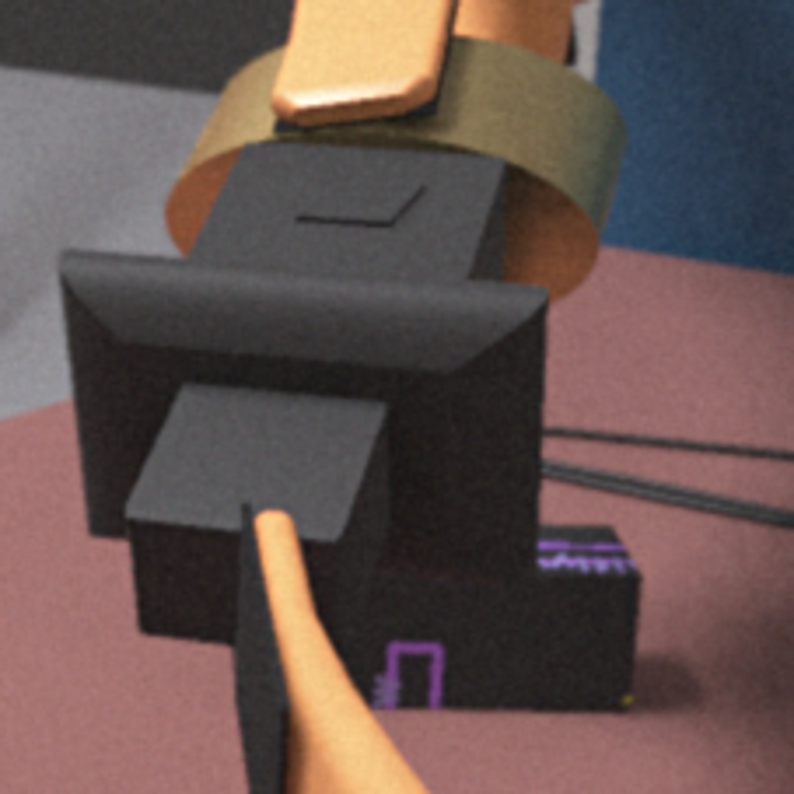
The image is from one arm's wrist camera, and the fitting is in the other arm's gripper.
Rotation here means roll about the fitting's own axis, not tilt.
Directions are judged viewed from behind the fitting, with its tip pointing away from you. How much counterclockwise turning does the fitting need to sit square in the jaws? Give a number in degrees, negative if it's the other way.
-9
